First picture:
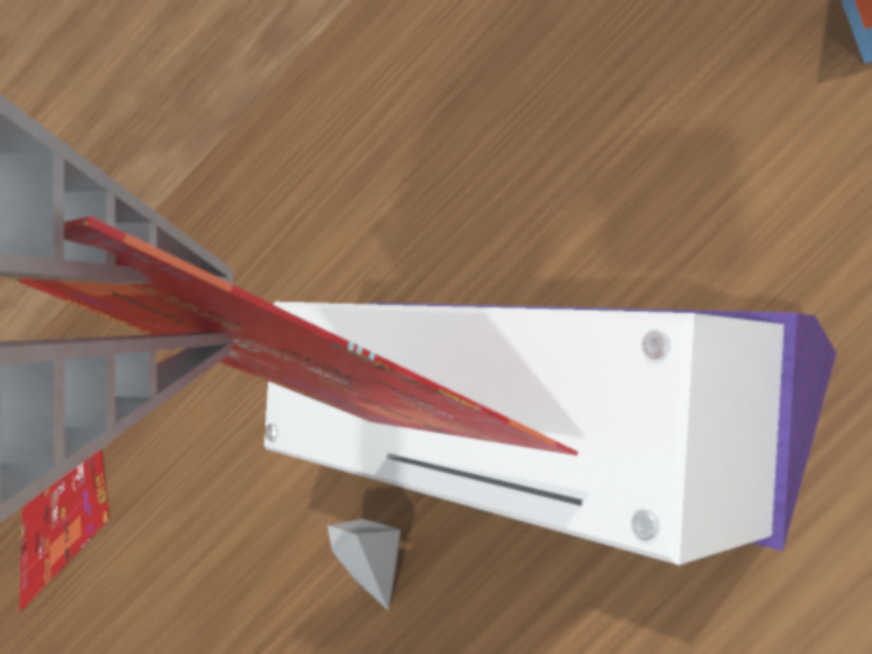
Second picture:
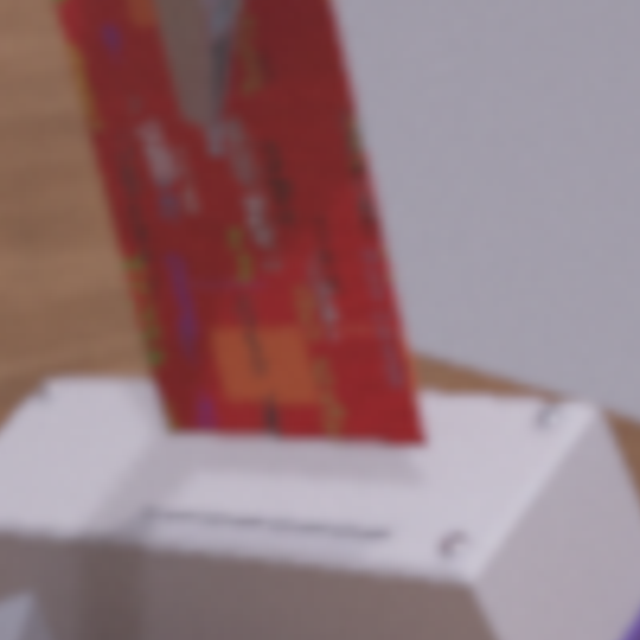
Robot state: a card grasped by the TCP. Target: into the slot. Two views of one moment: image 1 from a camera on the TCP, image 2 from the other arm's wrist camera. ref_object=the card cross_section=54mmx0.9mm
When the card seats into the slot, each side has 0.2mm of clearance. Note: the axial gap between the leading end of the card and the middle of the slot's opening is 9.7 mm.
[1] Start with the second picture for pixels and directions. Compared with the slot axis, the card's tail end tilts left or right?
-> right
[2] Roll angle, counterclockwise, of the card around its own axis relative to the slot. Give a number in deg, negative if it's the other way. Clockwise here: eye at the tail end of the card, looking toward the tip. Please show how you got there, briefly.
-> Across its tip, its midline runs from (174, 434) to (421, 448)
Matched to the slot, that would run from (176, 432) to (419, 449)
So it's rolled about 1° counterclockwise
Answer: 1
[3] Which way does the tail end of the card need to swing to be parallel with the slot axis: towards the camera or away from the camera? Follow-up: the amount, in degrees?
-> 12° towards
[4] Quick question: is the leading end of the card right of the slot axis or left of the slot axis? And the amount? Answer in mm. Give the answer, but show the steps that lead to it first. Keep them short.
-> Tip at (291, 440), slot at (258, 522)
Gap along the axis ≈ 9.7 mm
Pushed straight in, it lands at (316, 485)
Its miss has a component of 68.4 px right
Scale that way ≈ 6.22 px/mm
Offset = 68.4 / 6.22 = 11.0 mm
Answer: 11.0 mm right
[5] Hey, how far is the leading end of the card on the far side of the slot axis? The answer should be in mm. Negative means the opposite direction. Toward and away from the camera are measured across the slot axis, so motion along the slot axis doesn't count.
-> 1.6
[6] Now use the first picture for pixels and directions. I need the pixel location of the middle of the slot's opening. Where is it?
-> (472, 476)
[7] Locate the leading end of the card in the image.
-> (461, 435)
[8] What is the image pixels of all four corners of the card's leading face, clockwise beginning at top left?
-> (375, 419), (572, 450), (571, 455), (374, 423)
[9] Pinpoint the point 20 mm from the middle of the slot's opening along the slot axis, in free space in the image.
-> (398, 485)
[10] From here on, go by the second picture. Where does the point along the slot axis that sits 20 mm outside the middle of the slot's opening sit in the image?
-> (205, 429)
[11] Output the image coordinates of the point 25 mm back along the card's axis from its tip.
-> (257, 293)
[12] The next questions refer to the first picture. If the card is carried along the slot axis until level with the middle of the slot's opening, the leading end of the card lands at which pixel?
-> (495, 433)
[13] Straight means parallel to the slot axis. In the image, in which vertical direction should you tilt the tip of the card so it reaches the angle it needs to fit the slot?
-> Up
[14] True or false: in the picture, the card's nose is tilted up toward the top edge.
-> False
